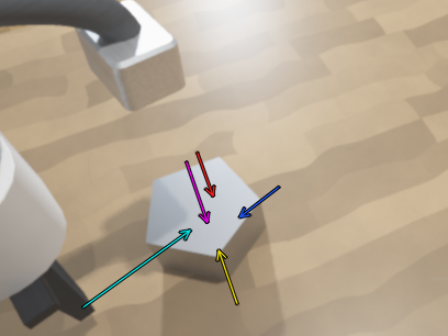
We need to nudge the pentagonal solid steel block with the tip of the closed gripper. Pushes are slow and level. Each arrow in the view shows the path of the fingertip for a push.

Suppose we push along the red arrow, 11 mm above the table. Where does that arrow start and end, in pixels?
From (197, 152) to (212, 195)

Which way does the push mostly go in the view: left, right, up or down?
down

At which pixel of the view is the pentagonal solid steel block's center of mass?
(205, 219)

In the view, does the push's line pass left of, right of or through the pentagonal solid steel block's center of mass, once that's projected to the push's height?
Right of it

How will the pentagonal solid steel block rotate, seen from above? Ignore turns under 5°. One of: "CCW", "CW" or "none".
CW
